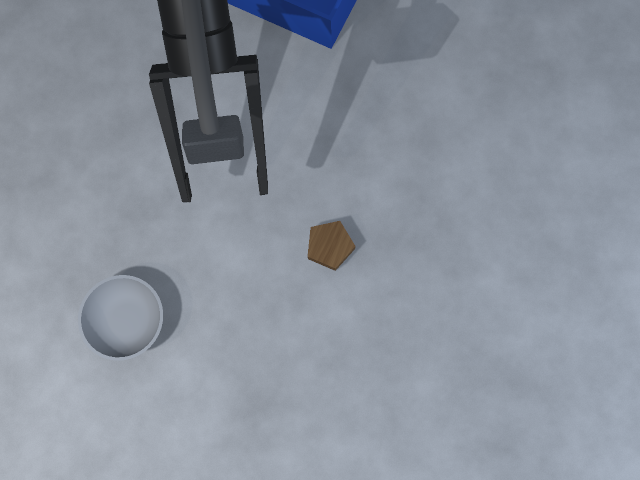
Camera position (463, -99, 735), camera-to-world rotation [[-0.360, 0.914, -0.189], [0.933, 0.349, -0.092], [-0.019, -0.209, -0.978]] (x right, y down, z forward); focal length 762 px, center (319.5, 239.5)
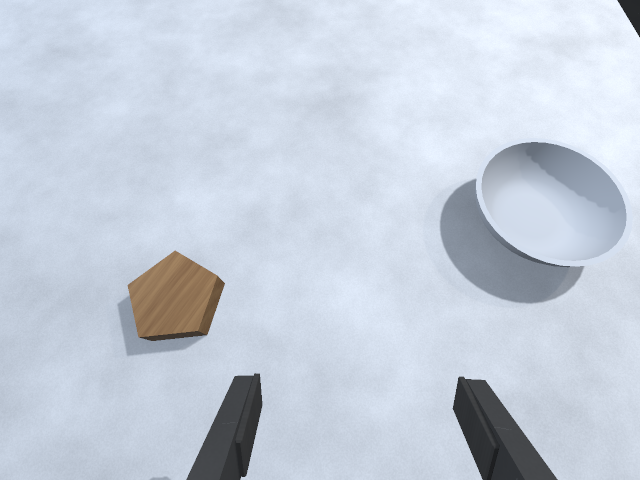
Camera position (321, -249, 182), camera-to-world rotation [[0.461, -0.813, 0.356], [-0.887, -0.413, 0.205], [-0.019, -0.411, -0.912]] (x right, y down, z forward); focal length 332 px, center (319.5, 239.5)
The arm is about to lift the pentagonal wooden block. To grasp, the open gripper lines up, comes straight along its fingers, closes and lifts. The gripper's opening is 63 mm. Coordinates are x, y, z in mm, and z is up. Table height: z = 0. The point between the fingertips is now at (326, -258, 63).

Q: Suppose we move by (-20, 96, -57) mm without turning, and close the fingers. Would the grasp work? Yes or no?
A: Yes
